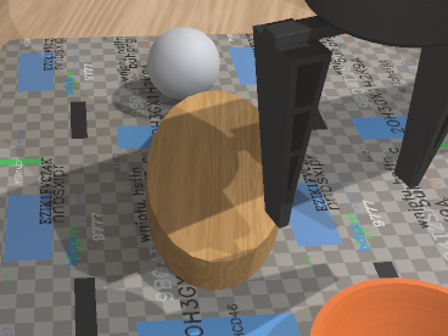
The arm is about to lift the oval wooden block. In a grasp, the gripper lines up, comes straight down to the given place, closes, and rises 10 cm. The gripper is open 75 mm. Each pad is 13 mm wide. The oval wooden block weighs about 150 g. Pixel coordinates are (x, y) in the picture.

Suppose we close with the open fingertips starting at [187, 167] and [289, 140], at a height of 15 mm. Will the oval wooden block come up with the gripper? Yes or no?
No
